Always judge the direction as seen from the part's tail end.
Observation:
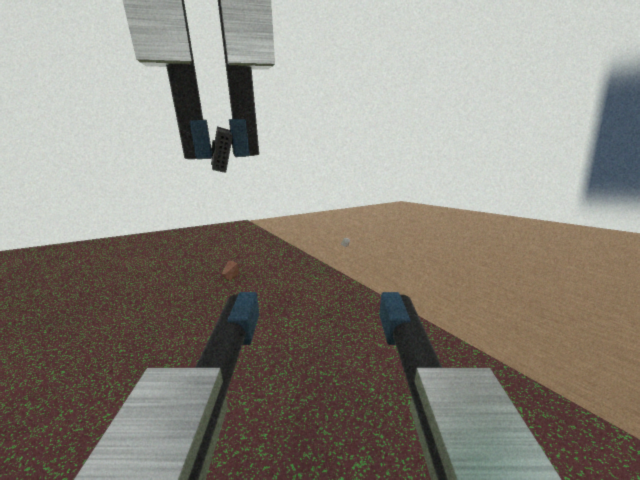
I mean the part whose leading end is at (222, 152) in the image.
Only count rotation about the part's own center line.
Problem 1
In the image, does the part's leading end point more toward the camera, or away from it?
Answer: Toward
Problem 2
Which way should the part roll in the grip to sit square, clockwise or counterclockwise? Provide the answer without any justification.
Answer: Clockwise
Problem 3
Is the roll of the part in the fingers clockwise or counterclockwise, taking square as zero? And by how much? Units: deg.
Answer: Counterclockwise, 18 degrees
